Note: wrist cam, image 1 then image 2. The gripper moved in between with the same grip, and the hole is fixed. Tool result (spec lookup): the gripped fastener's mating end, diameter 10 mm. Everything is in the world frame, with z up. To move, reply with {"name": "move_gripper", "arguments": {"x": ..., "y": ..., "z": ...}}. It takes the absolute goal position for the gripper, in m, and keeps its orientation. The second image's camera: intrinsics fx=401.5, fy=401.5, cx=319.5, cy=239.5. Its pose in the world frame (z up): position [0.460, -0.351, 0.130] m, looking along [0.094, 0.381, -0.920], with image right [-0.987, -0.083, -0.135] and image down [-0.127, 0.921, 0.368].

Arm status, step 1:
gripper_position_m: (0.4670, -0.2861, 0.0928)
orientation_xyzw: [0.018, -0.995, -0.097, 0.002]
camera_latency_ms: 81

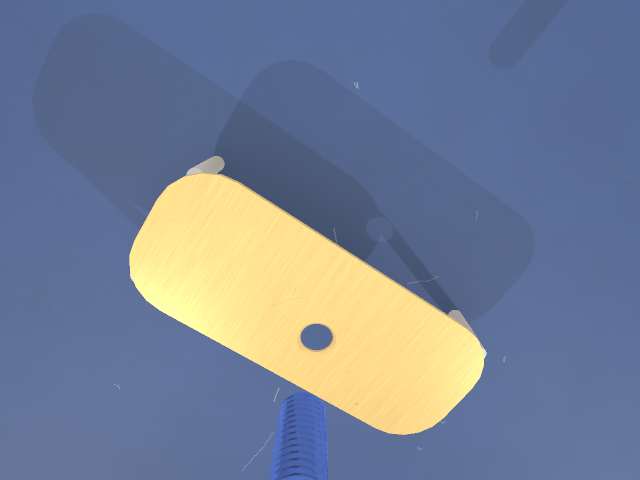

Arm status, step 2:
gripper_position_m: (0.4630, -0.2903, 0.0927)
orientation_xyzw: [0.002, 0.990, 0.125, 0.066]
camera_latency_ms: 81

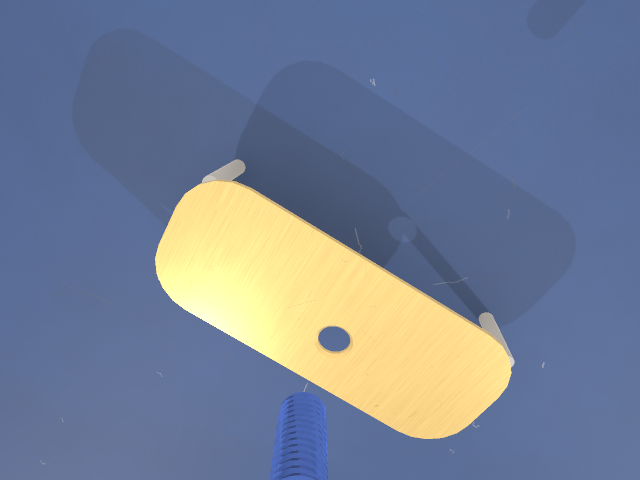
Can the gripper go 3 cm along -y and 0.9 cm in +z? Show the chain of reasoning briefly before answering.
Now at (0.4630, -0.2903, 0.0927)
Move by (0.0000, -0.0300, 0.0090)
x: 0.4630 + 0.0000 = 0.4630
y: -0.2903 - 0.0300 = -0.3203
z: 0.0927 + 0.0090 = 0.1017
Final answer: {"name": "move_gripper", "arguments": {"x": 0.4630, "y": -0.3203, "z": 0.1017}}
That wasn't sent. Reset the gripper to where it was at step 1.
{"name": "move_gripper", "arguments": {"x": 0.4670, "y": -0.2861, "z": 0.0928}}
